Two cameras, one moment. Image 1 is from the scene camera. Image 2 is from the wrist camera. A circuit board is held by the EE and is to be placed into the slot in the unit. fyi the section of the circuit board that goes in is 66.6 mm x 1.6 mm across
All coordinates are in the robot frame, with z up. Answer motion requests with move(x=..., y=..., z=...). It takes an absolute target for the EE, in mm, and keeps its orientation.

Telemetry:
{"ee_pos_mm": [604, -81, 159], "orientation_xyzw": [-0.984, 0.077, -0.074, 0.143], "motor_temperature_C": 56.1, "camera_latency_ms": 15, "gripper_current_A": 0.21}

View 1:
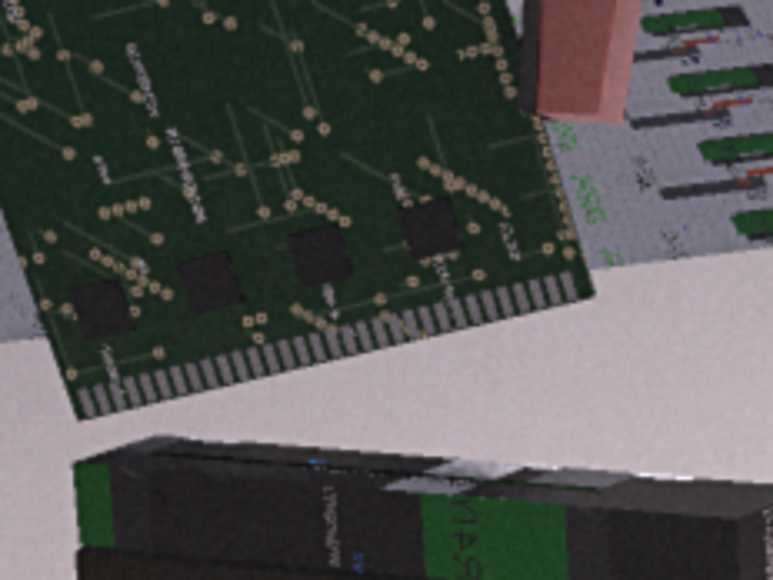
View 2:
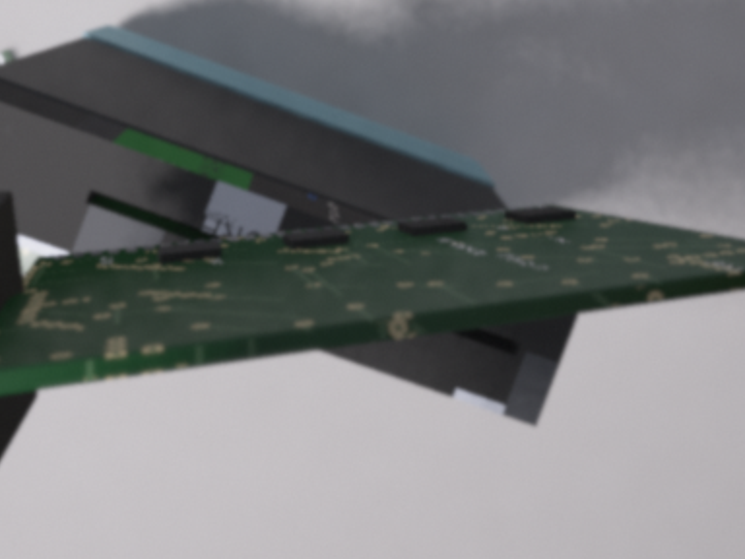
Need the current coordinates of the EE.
[604, -81, 159]
